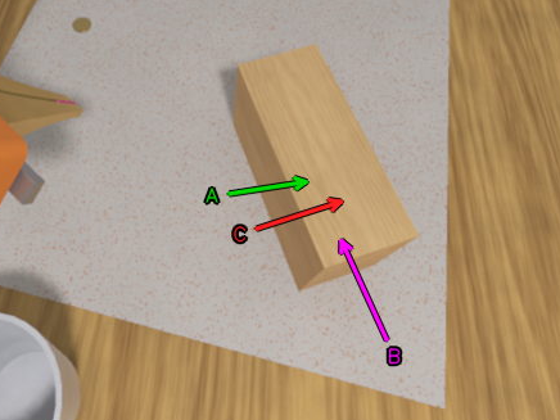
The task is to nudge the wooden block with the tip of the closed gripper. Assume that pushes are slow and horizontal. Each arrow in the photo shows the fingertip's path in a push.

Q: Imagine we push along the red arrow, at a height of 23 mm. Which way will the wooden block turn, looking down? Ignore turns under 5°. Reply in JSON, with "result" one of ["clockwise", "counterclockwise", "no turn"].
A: {"result": "counterclockwise"}
